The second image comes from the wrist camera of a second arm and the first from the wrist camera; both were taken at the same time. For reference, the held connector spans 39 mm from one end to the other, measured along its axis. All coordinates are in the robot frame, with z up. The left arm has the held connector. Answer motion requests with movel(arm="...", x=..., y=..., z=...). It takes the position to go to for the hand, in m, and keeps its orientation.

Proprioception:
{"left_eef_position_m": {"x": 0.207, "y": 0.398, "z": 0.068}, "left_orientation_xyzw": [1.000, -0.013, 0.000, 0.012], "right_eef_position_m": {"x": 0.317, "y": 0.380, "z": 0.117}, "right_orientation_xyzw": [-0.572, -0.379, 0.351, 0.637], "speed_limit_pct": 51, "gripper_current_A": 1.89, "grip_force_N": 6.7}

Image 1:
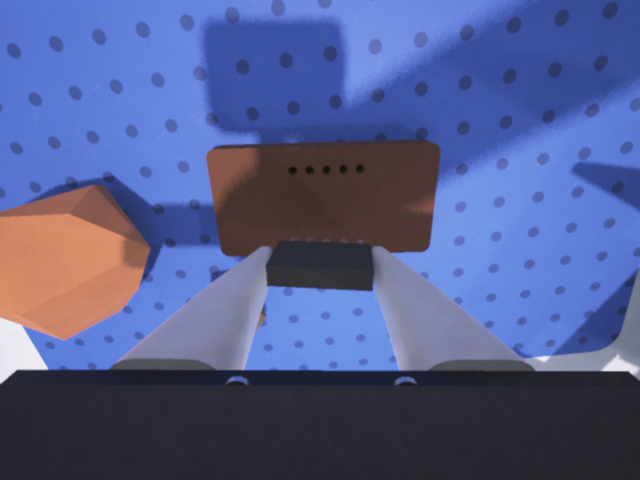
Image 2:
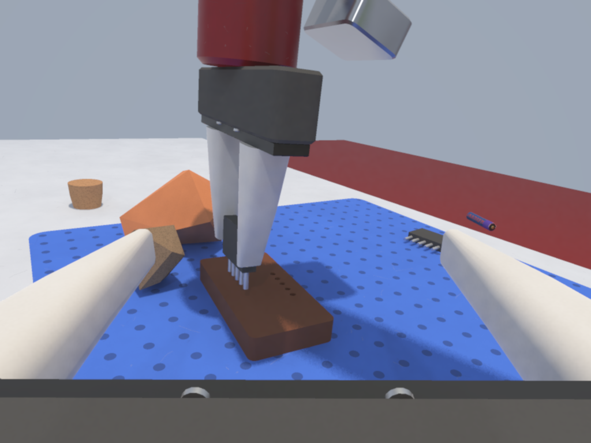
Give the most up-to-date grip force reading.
6.7 N
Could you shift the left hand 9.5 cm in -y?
movel(arm="left", x=0.207, y=0.303, z=0.068)
